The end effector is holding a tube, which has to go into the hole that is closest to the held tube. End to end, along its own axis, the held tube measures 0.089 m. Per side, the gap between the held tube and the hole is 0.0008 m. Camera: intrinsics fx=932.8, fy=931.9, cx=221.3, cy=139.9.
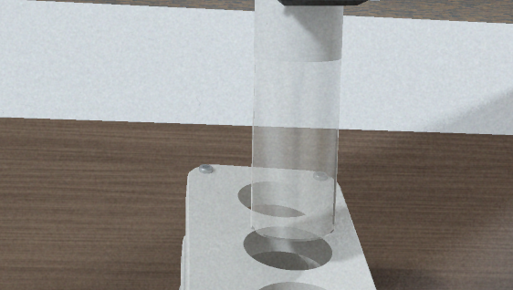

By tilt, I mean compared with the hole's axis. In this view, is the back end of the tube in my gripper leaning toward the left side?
Yes
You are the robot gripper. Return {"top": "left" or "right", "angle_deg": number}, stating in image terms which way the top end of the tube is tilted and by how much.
{"top": "left", "angle_deg": 5}
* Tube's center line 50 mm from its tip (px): (298, 34)
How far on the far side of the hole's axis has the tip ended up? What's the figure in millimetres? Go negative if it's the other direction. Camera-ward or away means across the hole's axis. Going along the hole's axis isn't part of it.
-0.7
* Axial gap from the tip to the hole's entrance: 5.6 mm
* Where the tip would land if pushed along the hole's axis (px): (289, 249)
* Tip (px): (292, 229)
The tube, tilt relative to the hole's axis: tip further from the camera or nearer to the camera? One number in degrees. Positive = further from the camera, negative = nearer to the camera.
-10
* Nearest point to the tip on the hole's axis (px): (290, 228)
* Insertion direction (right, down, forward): [-0.08, 0.92, 0.38]
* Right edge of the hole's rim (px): (332, 253)
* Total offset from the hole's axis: 0.9 mm
